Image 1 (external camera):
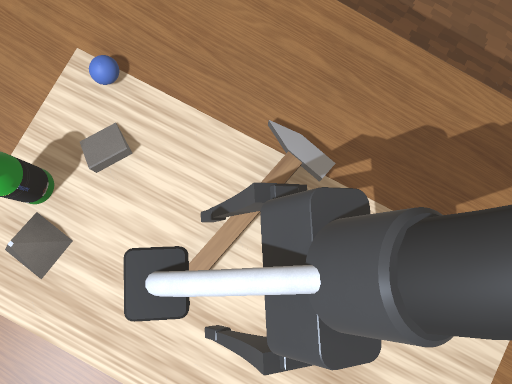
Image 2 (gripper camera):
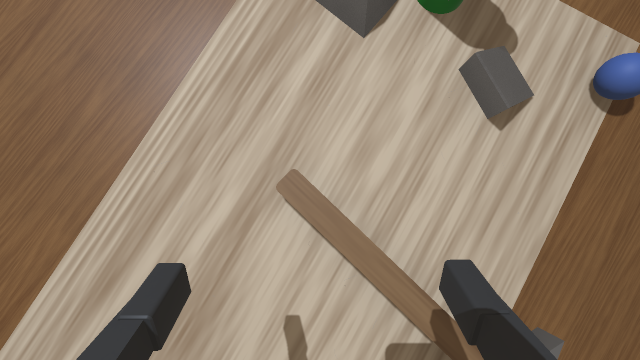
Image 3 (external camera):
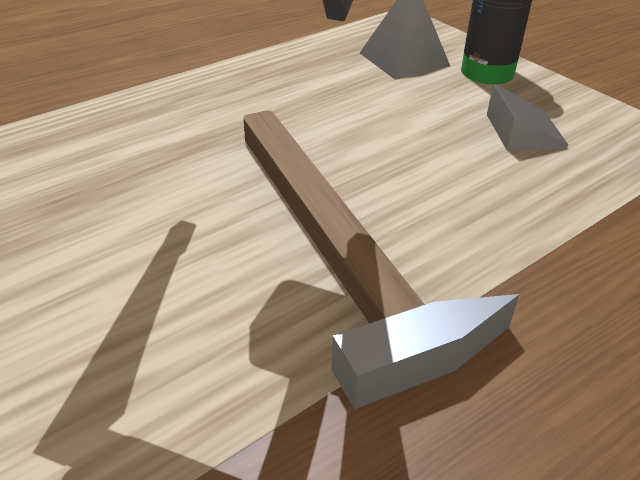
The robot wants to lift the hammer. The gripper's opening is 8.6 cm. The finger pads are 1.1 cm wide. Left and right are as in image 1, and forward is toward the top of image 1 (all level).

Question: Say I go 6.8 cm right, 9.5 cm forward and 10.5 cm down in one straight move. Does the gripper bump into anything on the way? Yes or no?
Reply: Yes
